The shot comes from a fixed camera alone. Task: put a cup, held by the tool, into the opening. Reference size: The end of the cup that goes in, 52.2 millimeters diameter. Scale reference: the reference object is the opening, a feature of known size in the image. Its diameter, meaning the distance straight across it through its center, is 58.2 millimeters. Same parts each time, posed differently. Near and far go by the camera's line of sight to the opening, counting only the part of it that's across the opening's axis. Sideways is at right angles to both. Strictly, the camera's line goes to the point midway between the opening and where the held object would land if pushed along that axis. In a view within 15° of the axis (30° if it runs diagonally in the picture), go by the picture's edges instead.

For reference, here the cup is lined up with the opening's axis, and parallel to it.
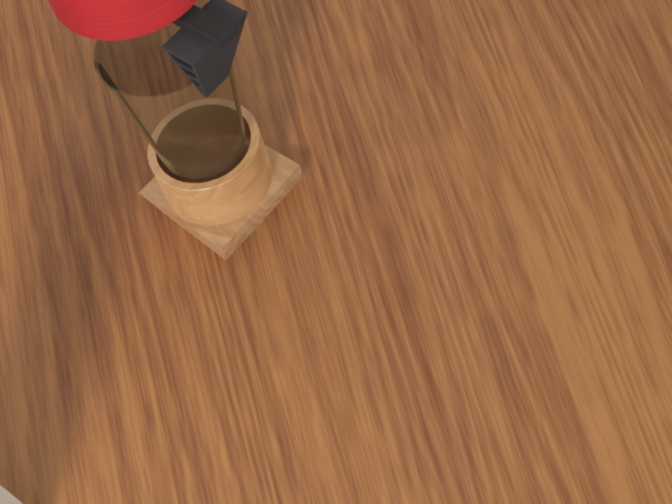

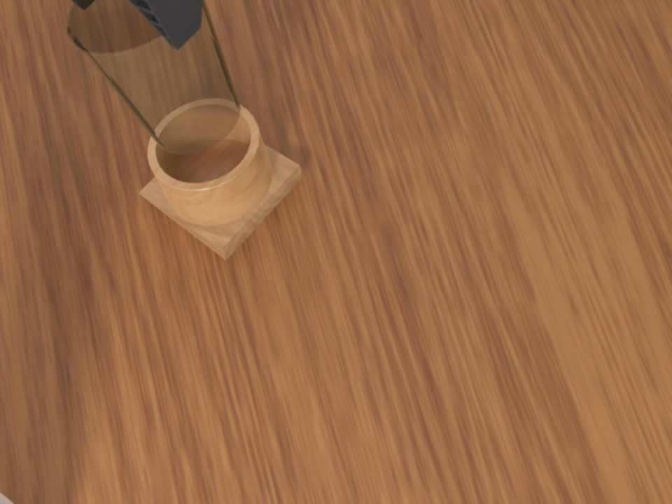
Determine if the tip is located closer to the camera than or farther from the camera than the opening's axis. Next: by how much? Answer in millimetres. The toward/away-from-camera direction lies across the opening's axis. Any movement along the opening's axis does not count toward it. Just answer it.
7.8 mm closer
